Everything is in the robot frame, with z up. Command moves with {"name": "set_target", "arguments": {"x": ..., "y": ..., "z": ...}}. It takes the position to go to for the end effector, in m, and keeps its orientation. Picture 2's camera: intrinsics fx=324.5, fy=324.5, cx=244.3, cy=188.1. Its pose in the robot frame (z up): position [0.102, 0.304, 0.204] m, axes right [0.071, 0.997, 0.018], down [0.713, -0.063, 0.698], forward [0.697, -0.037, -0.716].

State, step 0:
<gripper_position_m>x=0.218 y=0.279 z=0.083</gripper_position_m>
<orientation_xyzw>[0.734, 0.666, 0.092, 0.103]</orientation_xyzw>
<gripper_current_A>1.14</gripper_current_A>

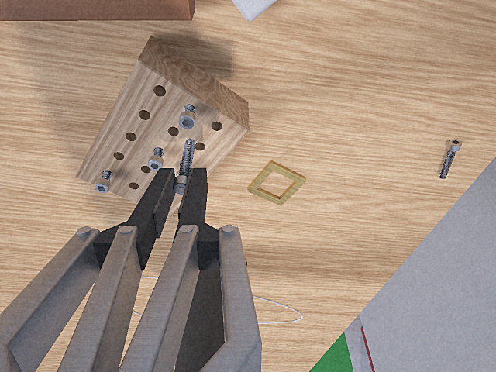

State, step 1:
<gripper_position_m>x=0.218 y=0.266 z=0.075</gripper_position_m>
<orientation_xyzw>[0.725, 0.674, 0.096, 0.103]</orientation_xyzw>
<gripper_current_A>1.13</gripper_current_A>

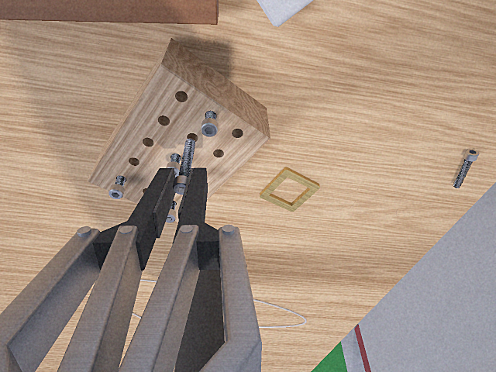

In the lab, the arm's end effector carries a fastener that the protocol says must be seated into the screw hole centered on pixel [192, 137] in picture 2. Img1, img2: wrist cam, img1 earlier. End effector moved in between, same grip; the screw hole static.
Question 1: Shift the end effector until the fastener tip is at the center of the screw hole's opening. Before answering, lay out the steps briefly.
Now at x=0.218 y=0.266 z=0.075
Move by x=0.003 y=0.000 z=-0.009
x: 0.218 + 0.003 = 0.221
y: 0.266 + 0.000 = 0.266
z: 0.075 - 0.009 = 0.066
Answer: {"name": "set_target", "arguments": {"x": 0.221, "y": 0.266, "z": 0.066}}

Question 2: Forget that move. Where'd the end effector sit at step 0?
x=0.218 y=0.279 z=0.083

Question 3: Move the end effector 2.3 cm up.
{"name": "set_target", "arguments": {"x": 0.218, "y": 0.266, "z": 0.098}}
